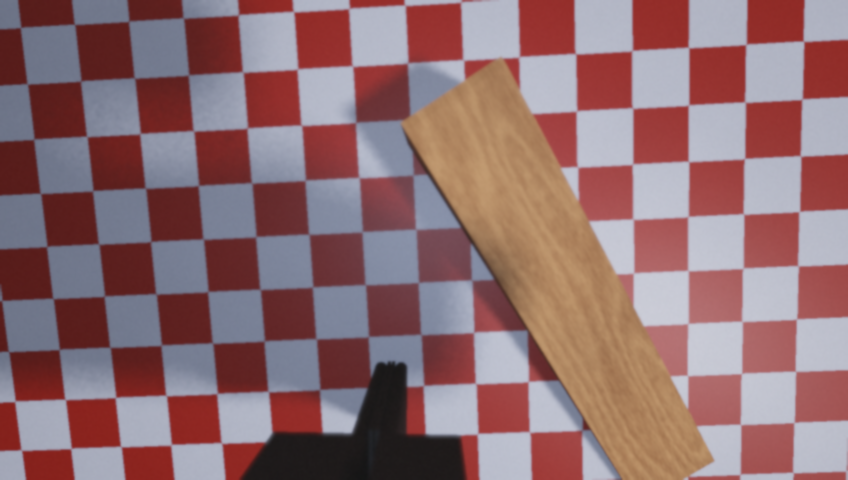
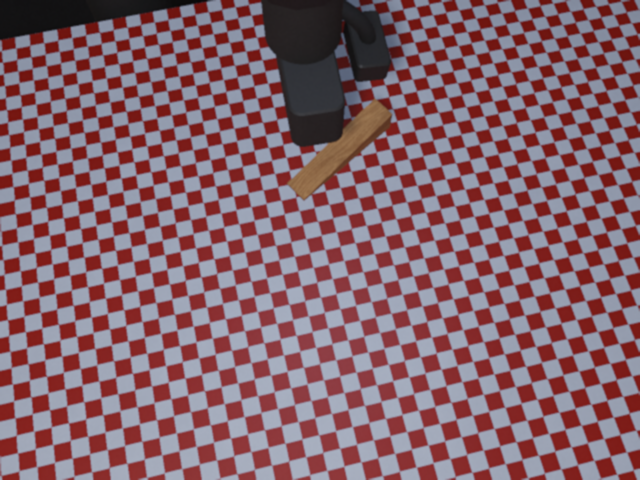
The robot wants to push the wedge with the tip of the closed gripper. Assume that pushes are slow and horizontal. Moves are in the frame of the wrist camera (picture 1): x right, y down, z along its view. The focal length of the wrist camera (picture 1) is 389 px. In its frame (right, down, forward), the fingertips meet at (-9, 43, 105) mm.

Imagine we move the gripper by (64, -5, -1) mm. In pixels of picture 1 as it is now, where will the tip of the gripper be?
(632, 383)

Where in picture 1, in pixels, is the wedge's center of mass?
(540, 259)

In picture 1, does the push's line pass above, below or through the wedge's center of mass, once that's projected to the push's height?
Below it

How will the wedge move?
It slides, and turns counterclockwise by about 20° (seen from above).

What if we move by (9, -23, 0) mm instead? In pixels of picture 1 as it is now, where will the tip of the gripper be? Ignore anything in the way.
(423, 314)

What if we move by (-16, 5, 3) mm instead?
(334, 413)

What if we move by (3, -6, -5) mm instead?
(399, 382)
